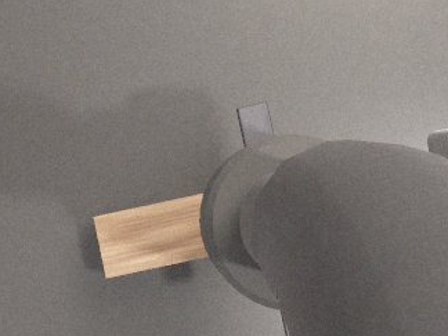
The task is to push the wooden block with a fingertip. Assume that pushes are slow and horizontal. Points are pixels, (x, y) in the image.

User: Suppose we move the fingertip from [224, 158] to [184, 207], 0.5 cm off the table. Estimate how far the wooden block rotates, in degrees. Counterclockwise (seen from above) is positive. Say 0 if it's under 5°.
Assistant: -20
